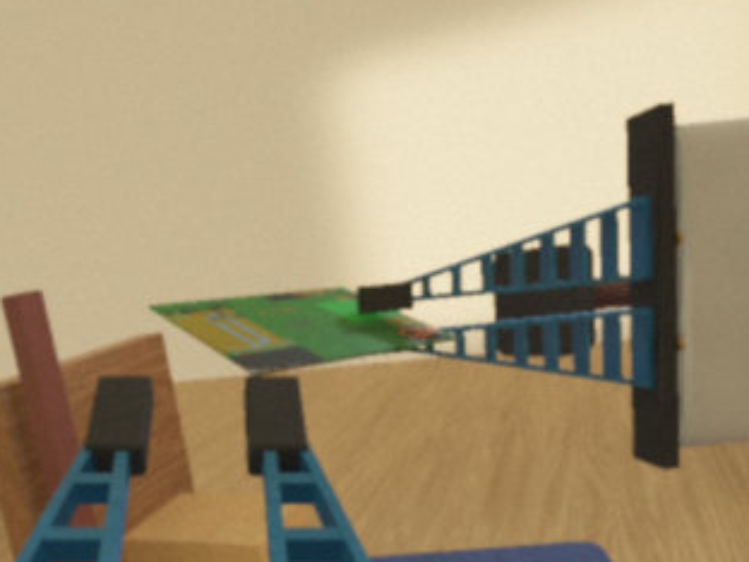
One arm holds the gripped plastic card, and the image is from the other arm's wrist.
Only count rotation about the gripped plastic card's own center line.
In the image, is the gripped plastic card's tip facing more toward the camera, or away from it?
toward

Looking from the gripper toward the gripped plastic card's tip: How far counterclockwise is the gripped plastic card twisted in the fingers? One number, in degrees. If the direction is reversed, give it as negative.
22
